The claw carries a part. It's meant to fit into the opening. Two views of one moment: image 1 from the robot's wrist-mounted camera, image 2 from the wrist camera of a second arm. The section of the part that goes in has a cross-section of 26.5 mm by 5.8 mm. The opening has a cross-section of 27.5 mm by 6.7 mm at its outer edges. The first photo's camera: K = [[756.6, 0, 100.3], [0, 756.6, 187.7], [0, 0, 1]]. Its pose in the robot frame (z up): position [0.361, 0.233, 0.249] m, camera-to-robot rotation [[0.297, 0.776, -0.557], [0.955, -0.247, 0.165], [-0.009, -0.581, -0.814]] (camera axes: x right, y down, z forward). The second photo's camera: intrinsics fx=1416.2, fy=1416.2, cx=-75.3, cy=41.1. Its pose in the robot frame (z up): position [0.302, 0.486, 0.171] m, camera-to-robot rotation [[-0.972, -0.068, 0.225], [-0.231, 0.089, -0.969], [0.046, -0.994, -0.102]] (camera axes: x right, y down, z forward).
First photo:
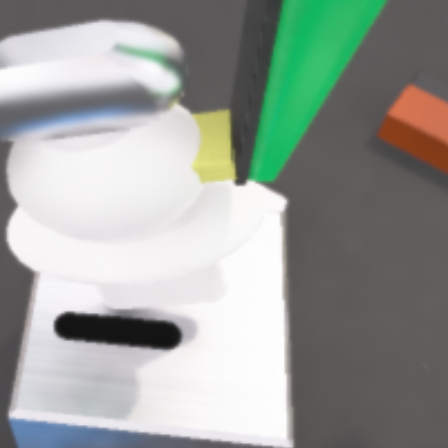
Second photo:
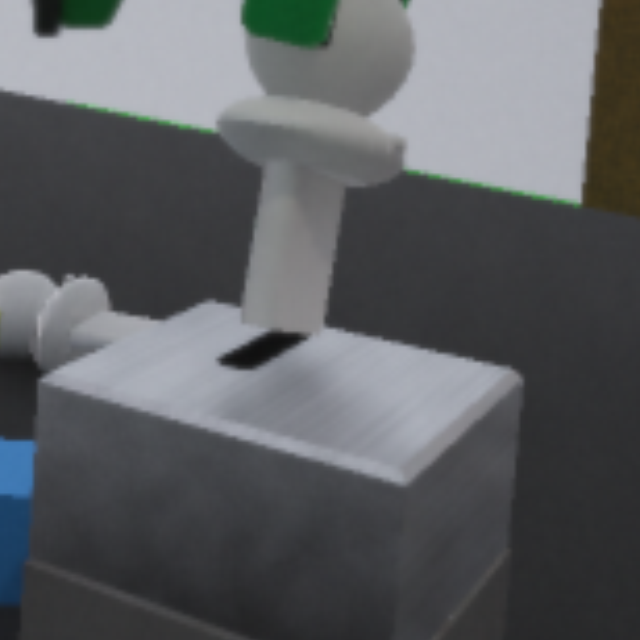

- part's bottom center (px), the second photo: [281, 329]
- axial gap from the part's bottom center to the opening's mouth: 6.5 mm
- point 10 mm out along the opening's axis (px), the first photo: [117, 309]
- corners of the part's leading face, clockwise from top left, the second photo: [236, 322], [290, 329], [323, 336], [272, 330]
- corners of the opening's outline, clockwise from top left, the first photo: [56, 310], [182, 322], [180, 351], [51, 338]
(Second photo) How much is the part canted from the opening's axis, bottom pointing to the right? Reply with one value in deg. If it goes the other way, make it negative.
-5
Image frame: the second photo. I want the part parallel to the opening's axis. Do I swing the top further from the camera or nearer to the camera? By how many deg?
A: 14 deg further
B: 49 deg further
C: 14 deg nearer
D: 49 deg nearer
C
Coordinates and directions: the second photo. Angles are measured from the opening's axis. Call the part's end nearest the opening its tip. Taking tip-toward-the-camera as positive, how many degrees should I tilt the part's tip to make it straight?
-14 degrees
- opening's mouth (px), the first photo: [117, 330]
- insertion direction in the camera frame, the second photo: [-0.05, 0.99, 0.10]
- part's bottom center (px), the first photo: [165, 294]
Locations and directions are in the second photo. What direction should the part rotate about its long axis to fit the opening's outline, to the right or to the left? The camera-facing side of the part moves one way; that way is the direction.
left
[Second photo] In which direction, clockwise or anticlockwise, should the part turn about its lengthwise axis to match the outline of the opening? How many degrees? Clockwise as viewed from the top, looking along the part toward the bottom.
3 deg clockwise
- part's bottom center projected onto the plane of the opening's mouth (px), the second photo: [278, 370]
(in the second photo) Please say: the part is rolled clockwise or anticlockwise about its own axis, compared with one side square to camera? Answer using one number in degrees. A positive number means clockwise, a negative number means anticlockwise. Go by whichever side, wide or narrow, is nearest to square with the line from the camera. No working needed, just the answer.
18
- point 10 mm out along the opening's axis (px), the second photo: [270, 287]
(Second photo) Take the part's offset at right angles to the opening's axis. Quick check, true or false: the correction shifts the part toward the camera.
False
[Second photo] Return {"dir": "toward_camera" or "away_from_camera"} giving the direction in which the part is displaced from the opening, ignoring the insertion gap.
{"dir": "toward_camera"}
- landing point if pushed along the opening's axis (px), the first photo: [163, 308]
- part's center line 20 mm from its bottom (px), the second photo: [302, 201]
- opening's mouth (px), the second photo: [265, 347]
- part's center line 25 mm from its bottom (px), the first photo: [136, 230]
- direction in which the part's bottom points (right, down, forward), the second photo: [-0.19, 0.97, -0.12]
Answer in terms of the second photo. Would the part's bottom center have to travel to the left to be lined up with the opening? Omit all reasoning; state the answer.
yes
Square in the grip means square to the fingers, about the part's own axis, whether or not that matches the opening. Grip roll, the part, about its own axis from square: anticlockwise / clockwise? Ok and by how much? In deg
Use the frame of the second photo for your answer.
4 deg clockwise
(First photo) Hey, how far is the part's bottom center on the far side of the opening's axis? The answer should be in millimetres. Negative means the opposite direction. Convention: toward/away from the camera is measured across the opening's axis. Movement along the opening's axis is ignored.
6.1
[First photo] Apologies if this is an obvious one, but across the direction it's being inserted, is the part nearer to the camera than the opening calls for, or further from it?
further
